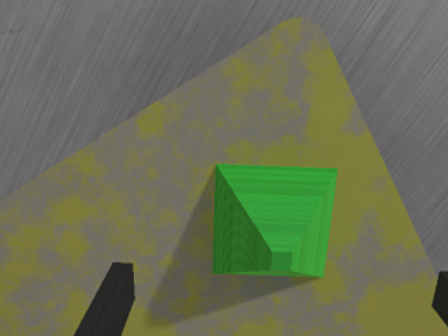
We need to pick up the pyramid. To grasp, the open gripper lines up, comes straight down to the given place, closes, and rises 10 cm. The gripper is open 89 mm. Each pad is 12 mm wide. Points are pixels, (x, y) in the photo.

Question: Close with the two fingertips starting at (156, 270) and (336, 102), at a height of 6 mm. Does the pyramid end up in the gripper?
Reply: No.
